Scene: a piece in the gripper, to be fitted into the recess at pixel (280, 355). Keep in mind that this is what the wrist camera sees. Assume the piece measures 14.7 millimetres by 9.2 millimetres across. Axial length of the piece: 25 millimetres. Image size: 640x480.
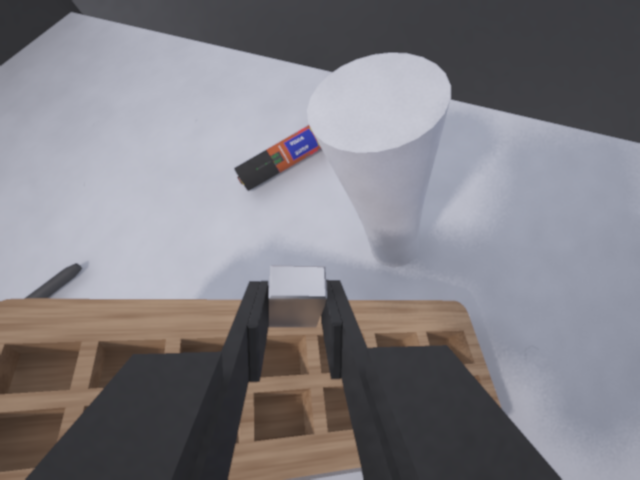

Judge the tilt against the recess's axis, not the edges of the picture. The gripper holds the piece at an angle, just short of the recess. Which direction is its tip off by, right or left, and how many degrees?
Right, 9.6 degrees
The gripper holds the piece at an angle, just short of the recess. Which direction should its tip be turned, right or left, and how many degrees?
Left, 9.6 degrees
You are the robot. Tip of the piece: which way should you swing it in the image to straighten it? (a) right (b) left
b
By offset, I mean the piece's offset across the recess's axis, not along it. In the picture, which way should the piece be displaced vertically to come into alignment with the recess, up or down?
Down
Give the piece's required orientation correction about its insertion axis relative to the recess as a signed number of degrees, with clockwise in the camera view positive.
-4.2°
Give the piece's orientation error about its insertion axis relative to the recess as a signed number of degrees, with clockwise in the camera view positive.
4.2°
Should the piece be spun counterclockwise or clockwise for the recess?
Counterclockwise
